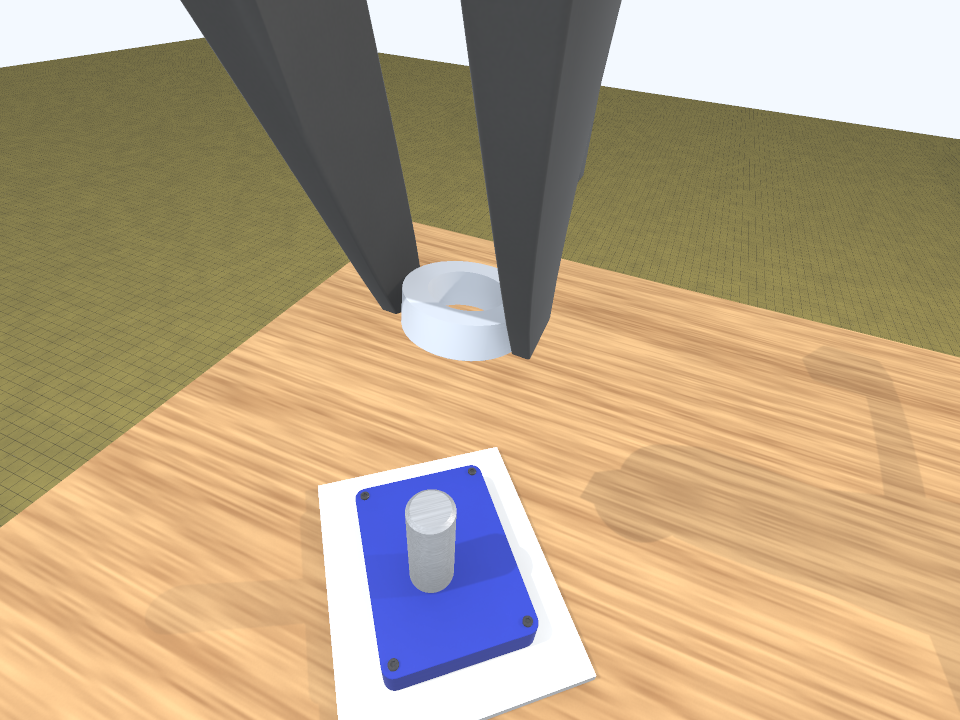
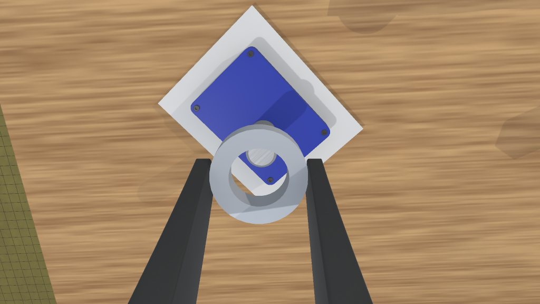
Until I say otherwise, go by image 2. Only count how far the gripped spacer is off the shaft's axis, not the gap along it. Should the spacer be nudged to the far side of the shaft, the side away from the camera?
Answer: Yes
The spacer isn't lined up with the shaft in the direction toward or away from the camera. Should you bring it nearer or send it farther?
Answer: Farther
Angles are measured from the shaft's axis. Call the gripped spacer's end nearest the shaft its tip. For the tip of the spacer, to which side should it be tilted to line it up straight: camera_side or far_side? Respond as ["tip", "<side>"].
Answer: ["tip", "camera_side"]
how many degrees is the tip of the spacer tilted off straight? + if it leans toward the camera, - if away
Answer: -5°
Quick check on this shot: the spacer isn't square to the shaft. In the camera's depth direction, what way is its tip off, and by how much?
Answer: Away from the camera, 5°
